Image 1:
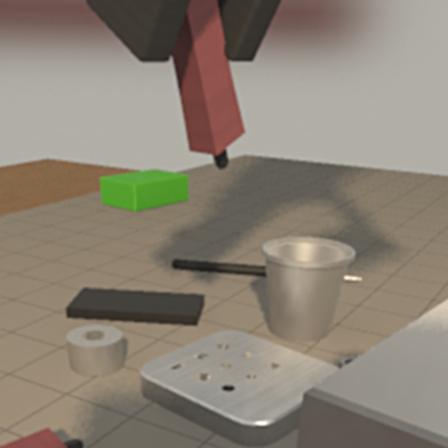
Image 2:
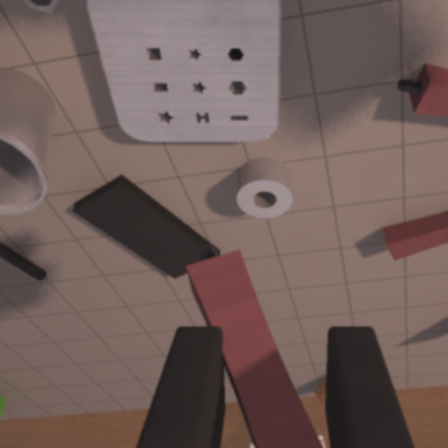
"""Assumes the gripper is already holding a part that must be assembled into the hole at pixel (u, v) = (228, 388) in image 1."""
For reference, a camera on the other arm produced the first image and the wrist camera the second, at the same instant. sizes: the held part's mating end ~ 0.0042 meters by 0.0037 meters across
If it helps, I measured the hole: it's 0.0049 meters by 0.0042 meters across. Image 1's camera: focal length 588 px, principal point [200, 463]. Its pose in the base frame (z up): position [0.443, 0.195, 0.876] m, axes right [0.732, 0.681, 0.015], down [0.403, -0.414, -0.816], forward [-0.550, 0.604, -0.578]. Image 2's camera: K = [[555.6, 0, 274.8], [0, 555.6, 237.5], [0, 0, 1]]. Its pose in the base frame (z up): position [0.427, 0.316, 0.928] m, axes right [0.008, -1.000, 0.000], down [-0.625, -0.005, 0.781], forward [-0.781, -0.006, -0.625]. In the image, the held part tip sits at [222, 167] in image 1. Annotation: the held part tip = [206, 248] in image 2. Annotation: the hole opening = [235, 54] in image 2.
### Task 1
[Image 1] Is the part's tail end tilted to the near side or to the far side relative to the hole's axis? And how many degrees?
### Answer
near side, 17 deg

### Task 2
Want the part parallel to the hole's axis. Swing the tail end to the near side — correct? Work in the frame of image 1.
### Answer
no

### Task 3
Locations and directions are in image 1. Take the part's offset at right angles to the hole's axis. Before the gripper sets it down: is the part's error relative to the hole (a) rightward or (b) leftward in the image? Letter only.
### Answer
b

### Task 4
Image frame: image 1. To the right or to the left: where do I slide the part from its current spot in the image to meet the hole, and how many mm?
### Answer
To the right, 4.4 mm

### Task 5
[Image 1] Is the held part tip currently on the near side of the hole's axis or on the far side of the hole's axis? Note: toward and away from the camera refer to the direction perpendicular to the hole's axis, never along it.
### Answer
far side

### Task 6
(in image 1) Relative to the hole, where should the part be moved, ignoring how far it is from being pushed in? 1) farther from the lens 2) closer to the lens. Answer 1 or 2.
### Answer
2

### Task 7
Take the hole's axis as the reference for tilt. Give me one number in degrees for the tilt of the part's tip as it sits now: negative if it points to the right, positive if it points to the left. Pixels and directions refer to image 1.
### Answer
-13°

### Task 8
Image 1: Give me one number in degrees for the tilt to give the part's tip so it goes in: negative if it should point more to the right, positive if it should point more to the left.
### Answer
+13°

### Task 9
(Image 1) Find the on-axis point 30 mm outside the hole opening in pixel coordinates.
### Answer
[232, 298]

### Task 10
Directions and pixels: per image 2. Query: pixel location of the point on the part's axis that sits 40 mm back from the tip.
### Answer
[268, 402]

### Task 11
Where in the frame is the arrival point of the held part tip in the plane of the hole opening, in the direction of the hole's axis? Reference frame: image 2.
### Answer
[222, 82]

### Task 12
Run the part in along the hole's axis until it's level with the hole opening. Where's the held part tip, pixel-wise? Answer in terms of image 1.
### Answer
[215, 374]

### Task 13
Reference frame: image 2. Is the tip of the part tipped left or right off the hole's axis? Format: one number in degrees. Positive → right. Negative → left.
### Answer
-21

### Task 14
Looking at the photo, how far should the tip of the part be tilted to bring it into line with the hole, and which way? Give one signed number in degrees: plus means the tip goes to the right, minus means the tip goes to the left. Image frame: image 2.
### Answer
21°
